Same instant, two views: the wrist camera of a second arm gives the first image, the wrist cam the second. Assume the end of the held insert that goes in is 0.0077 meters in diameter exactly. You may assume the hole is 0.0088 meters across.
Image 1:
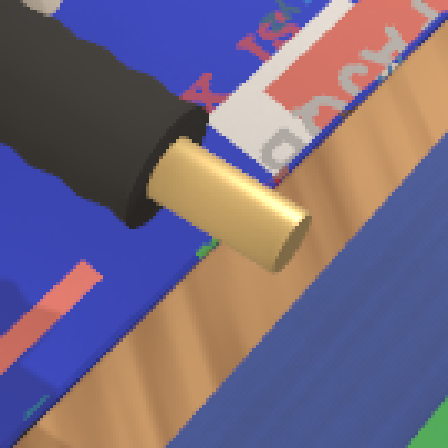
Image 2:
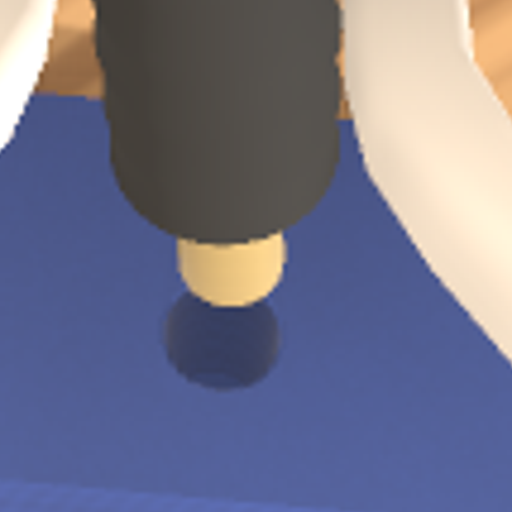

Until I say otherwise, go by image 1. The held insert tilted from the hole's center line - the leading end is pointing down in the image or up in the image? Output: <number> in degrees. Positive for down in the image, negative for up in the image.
-5
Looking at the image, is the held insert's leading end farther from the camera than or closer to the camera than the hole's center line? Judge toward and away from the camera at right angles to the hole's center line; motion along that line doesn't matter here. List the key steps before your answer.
Image 1: leading end at (292, 243), hole at (354, 282)
Image 2: leading end at (231, 260), hole at (222, 331)
Let g be the gap along the axis, d the offset away from image 1's camera, and s the offset downward in image 1
s ≈ 0.6 mm
In image 1 it looks 7.8 mm out along the axis: 0.98 g - 0.22 d = 7.8
In image 2 it looks 5.1 mm out along the axis: 0.44 g + 0.83 d + 0.33 s = 5.1
Solving: g = 8.3 mm, d = 1.5 mm
Final answer: farther
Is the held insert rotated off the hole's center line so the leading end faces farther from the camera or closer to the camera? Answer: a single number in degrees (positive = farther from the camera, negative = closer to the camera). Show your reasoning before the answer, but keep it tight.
Leading end at (292, 243)
30 mm back along its center line: (69, 107)
If it were straight, that would be at (84, 91)
The difference has a component of 3.7 px closer to the camera
At about 3.48 px/mm, that's 3.7 / 3.48 = 1.1 mm
Its rear end leans asin(1.1 / 30) = 2° that way, so its leading end points farther from the camera
Final answer: 2
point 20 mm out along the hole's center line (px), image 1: (209, 176)
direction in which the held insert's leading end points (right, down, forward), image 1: [0.84, 0.48, -0.25]
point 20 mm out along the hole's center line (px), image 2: (239, 199)
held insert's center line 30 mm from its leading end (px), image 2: (217, 26)
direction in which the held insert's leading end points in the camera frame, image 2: [0.05, 0.66, 0.75]
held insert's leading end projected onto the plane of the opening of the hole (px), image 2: (224, 313)
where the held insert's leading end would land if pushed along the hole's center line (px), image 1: (353, 288)
